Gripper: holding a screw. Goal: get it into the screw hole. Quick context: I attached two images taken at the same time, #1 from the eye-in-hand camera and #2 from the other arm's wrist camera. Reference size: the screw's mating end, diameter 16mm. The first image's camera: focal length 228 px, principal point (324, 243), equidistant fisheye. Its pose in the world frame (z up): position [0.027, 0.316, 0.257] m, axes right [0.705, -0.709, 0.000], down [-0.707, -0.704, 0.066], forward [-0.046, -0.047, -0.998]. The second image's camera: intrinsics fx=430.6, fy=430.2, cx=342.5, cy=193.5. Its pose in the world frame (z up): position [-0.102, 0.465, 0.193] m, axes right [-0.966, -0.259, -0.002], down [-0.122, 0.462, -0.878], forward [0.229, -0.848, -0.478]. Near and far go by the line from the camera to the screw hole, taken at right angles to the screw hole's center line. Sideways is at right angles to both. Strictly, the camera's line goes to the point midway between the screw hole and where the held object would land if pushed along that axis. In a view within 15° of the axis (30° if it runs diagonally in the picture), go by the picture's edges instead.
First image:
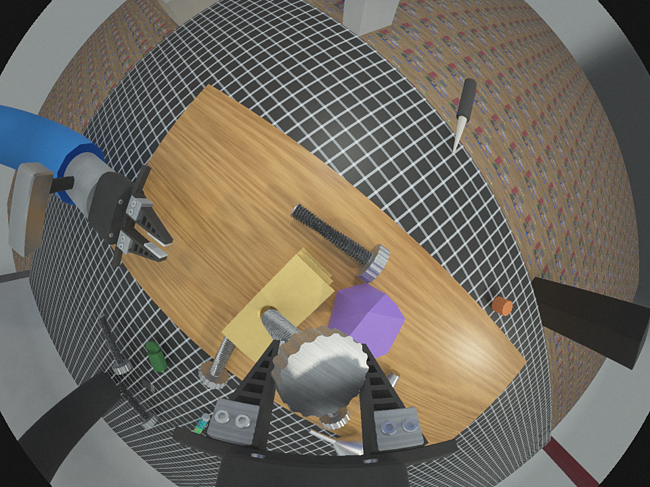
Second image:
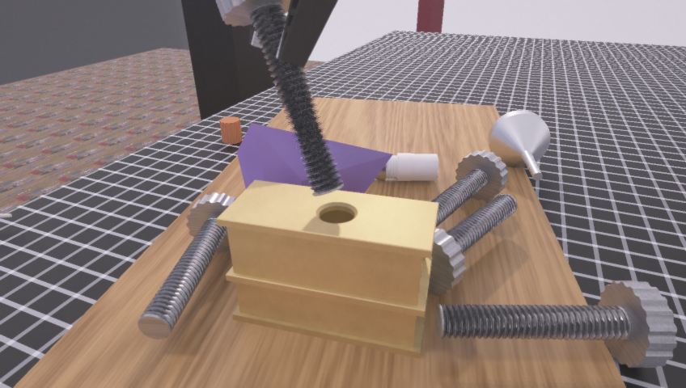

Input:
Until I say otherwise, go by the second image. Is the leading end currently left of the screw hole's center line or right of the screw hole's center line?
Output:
left

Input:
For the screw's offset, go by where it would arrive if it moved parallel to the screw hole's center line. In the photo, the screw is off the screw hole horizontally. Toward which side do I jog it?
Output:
The right side

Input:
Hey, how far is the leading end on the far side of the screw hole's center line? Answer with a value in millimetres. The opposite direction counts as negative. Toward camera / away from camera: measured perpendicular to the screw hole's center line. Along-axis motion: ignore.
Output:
2.8

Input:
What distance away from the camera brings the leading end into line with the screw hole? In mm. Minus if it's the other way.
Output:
-2.8

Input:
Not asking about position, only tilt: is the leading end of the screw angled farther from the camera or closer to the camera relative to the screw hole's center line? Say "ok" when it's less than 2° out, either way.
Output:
closer

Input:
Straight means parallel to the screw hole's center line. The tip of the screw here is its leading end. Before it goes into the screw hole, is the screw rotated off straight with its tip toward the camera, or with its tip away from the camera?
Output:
It's rotated with its tip toward the camera.
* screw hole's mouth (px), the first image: (269, 316)
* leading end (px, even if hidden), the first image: (271, 318)
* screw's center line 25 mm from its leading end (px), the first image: (279, 328)
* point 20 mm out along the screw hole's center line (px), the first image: (262, 326)
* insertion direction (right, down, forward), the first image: [0.00, -0.07, 1.00]
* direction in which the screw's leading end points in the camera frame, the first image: [-0.43, 0.06, 0.90]
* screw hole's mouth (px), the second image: (336, 212)
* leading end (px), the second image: (328, 190)
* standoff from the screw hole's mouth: 9.9 mm
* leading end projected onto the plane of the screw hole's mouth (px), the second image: (329, 209)
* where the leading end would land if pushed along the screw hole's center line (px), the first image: (274, 314)
